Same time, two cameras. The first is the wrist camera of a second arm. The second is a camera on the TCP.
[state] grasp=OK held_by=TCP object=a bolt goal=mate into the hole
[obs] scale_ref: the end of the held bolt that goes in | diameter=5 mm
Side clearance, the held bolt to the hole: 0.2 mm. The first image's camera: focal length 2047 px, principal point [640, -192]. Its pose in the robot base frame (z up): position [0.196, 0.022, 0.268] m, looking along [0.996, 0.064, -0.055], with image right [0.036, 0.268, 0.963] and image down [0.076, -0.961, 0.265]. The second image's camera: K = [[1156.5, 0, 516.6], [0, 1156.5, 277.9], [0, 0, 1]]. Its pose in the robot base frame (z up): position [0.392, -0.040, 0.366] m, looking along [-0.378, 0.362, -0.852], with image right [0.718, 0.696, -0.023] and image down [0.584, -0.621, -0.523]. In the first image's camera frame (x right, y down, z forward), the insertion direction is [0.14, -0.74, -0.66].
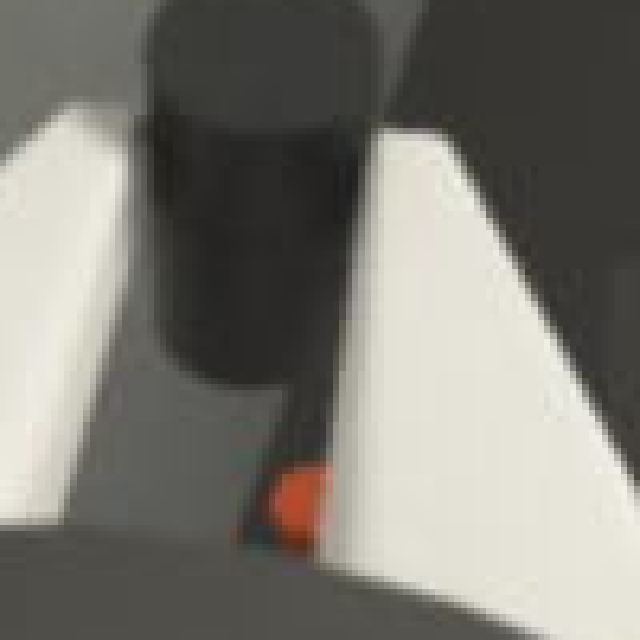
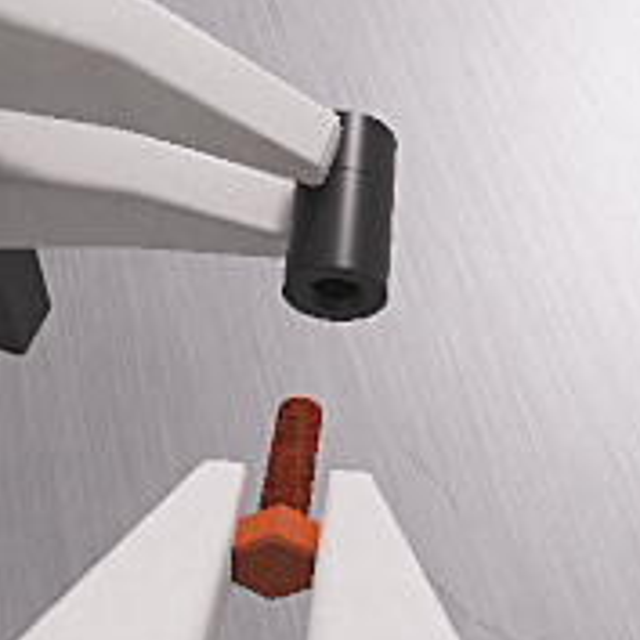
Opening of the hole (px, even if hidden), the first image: [255, 300]
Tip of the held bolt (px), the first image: [304, 496]
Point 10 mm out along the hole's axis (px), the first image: [252, 389]
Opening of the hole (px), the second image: [335, 294]
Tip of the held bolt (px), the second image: [300, 412]
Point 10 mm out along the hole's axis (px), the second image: [329, 367]
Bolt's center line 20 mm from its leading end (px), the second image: [277, 546]
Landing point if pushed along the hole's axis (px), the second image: [314, 274]
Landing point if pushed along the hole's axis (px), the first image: [315, 344]
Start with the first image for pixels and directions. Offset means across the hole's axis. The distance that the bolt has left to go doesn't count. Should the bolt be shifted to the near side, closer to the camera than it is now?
No
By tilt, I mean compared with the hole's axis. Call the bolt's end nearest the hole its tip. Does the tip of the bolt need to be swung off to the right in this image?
Yes.
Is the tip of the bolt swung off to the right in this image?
No.
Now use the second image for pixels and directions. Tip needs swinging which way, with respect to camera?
Toward the camera.
